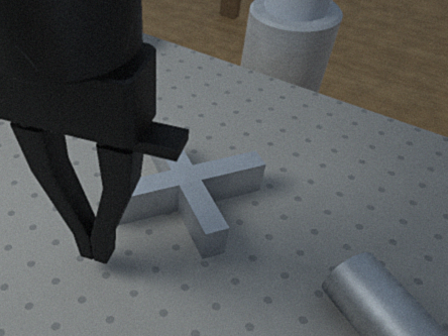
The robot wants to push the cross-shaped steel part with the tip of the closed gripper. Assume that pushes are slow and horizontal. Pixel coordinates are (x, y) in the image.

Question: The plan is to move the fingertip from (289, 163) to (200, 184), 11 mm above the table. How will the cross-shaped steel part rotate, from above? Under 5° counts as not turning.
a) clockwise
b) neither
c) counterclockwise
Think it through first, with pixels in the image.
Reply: In the image, it goes mostly left.
The center of mass is at (185, 188).
The push's line passes through the center of mass.
Pushing left, through the center of mass, slides it with almost no turn.
Answer: b
